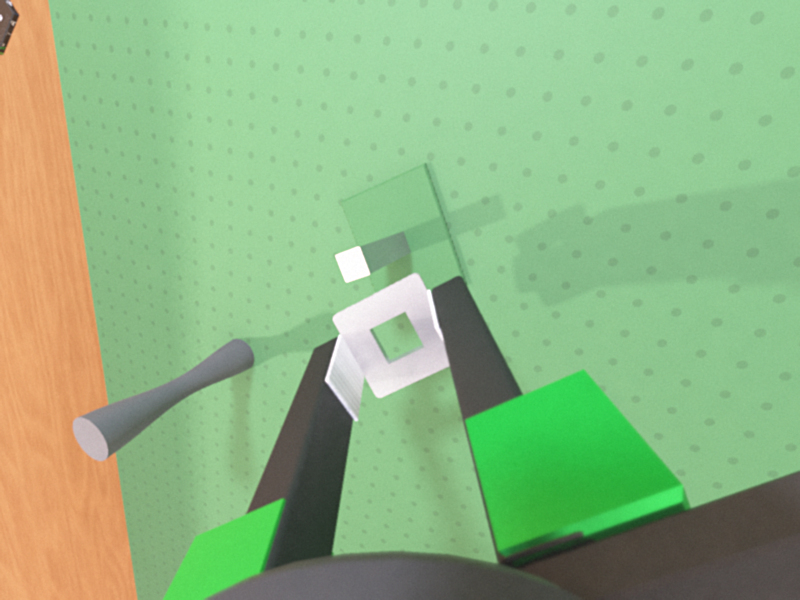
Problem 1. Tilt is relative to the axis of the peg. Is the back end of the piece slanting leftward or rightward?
It slants rightward.
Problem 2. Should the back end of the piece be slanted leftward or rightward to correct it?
It should be slanted leftward.
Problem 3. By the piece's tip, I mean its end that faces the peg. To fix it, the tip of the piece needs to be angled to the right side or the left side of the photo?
It needs to be angled to the right side.
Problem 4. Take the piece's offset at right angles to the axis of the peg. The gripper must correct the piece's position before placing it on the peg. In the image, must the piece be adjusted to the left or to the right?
To the left
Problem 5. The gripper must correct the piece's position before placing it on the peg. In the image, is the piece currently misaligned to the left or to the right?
To the right
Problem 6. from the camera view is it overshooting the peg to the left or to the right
to the right
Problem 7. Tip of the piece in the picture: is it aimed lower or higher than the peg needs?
lower
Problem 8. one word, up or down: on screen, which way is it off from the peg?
down
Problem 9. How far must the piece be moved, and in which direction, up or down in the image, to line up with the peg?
23.6 mm up
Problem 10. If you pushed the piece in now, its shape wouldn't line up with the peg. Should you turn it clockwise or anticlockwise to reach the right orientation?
Turn it clockwise.
